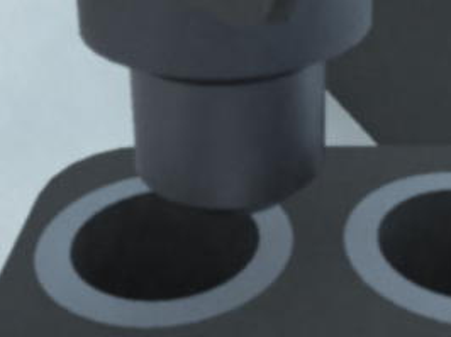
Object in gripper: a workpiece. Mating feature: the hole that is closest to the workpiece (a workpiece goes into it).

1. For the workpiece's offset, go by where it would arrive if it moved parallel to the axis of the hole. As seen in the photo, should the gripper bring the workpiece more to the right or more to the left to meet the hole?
It should bring it more to the left.
